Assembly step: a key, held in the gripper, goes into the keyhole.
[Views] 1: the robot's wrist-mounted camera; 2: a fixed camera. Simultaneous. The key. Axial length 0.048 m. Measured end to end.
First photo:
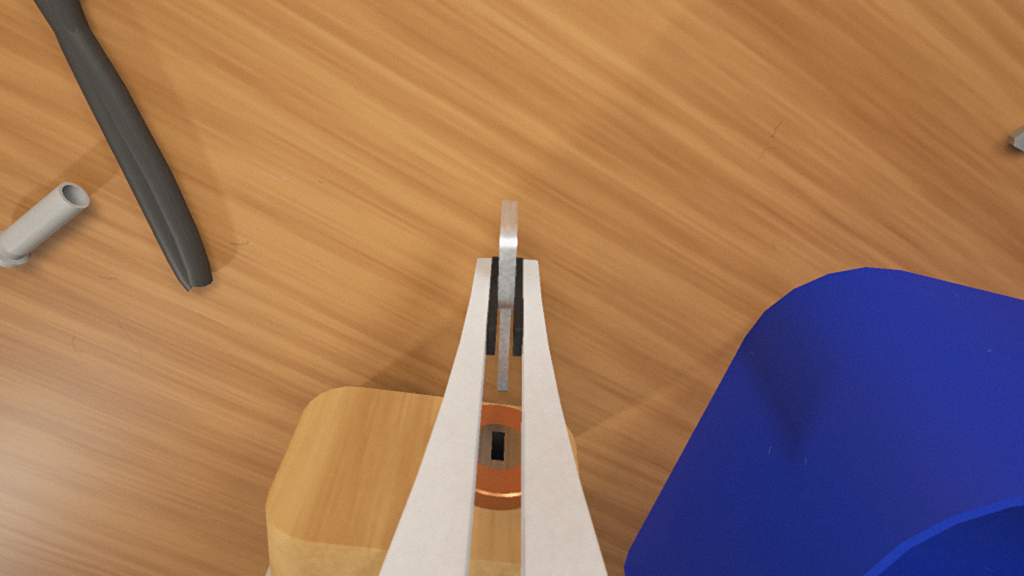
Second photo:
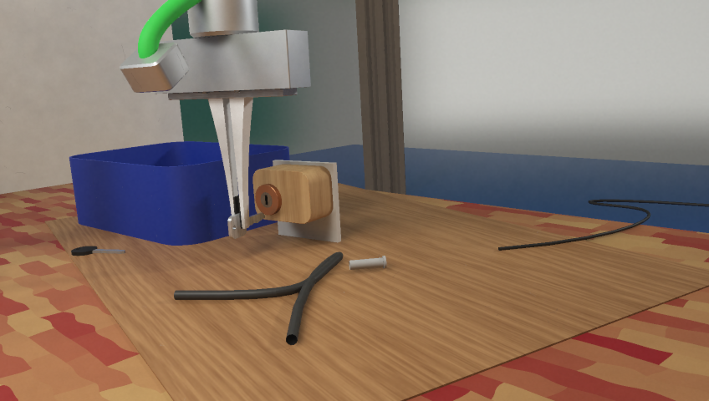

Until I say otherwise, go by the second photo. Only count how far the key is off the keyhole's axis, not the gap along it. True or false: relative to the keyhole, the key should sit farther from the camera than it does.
False
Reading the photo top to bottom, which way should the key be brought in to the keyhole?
Toward the top
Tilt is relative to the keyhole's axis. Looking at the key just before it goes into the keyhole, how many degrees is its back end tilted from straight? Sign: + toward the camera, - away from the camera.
+6°
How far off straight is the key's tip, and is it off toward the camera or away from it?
6°, away from the camera
